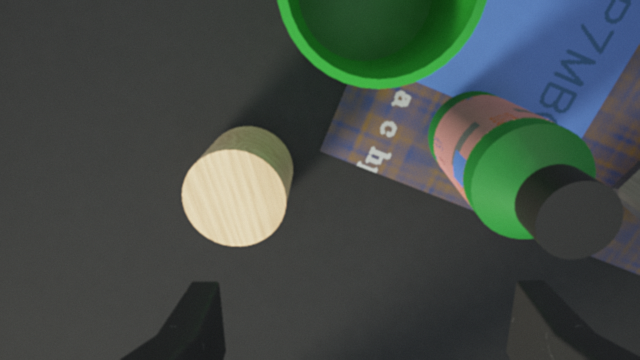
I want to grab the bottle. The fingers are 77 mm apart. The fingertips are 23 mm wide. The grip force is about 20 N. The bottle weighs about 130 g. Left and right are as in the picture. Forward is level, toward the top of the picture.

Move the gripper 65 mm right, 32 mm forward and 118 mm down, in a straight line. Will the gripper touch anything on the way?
Yes.

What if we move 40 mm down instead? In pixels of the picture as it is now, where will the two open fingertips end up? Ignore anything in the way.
(247, 247) and (467, 246)

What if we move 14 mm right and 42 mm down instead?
(287, 245) and (505, 244)
